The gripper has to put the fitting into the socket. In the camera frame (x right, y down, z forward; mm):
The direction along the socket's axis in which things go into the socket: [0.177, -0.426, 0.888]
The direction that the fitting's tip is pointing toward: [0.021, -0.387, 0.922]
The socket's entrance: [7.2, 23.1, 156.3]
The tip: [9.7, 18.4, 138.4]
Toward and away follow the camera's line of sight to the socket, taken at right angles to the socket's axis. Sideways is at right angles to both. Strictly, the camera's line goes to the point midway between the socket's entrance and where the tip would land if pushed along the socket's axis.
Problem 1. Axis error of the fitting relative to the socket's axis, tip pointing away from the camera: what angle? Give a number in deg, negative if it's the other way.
4
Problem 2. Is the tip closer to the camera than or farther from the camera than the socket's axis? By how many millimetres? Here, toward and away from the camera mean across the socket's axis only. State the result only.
closer, 12.7 mm
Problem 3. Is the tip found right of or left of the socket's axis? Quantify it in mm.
right, 2.9 mm
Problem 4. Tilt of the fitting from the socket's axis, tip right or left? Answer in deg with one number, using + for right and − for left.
-8
